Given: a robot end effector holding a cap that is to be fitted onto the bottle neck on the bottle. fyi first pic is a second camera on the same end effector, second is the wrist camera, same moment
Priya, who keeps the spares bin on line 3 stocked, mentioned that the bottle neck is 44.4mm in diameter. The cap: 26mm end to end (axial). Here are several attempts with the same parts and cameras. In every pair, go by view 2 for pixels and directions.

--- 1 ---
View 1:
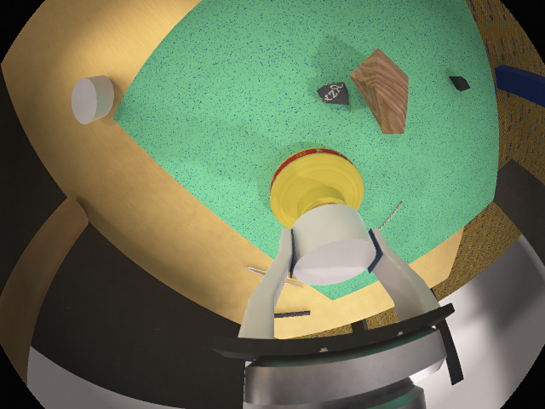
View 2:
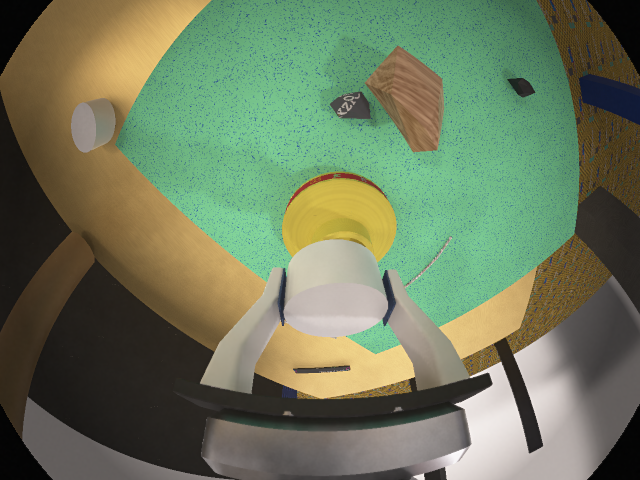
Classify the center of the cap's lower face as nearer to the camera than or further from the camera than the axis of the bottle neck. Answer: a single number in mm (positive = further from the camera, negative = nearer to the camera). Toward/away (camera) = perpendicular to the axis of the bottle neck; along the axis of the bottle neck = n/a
-17
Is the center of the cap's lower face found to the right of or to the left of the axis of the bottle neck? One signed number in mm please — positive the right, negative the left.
-7
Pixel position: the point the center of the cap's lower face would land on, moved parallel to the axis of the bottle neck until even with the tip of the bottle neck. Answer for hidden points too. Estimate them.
[330, 239]

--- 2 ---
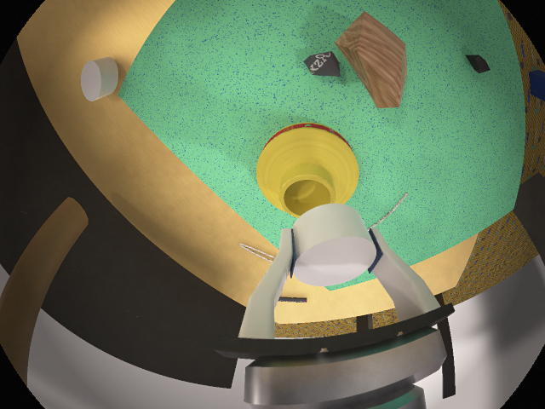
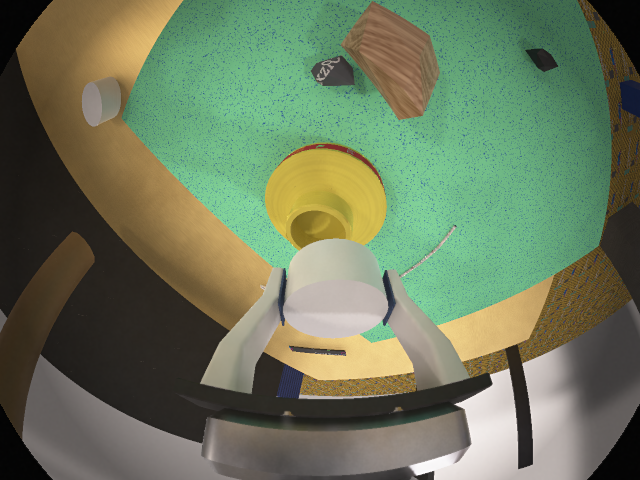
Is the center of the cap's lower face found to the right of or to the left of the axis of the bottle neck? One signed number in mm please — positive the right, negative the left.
14
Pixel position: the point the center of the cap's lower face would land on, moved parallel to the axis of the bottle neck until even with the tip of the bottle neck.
[339, 236]

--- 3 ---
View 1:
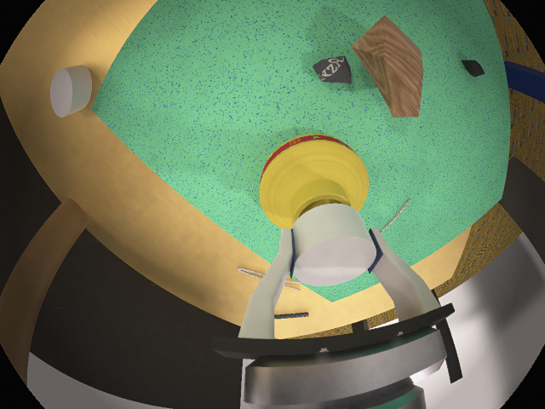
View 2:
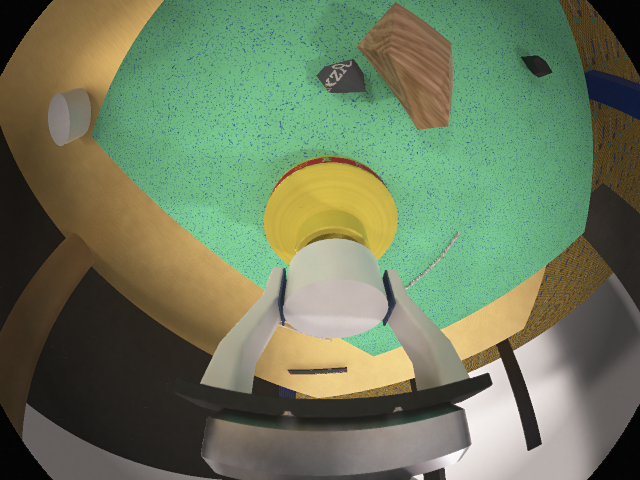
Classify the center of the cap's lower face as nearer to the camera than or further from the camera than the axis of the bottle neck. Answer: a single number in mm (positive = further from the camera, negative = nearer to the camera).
0
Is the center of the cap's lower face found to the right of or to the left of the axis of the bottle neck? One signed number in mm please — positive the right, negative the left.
0
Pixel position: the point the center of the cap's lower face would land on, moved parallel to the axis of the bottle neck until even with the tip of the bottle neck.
[333, 258]

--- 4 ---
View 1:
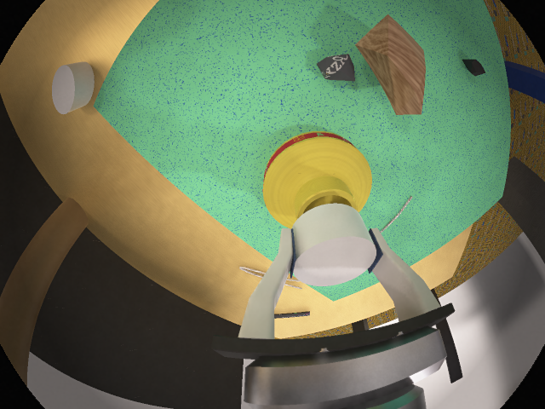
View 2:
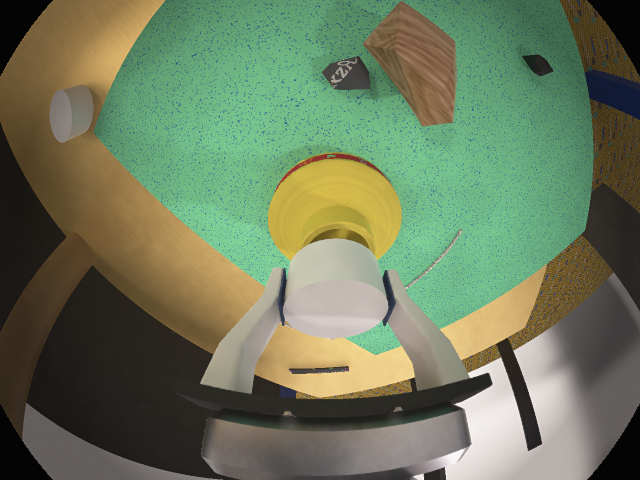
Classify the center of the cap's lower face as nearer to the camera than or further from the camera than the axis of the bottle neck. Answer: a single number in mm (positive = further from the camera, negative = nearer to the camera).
2
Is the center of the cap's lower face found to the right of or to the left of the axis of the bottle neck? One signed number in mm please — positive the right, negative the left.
-3
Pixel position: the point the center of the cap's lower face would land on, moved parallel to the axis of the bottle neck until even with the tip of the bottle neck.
[332, 257]

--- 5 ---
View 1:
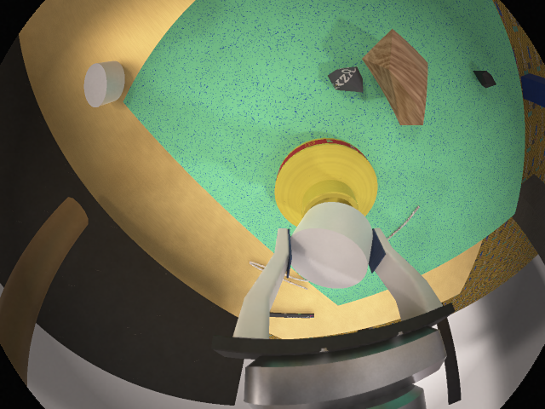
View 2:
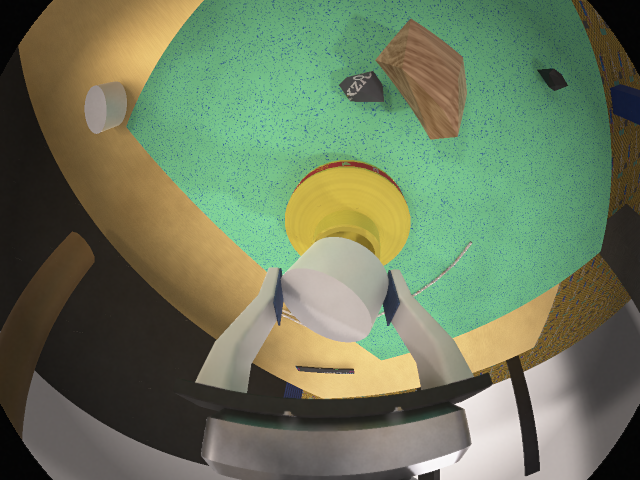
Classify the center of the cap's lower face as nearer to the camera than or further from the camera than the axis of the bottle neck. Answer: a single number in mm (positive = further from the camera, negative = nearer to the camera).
-4
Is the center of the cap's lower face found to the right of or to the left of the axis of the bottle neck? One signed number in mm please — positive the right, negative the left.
0
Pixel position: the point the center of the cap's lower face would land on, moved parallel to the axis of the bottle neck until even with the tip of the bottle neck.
[346, 250]
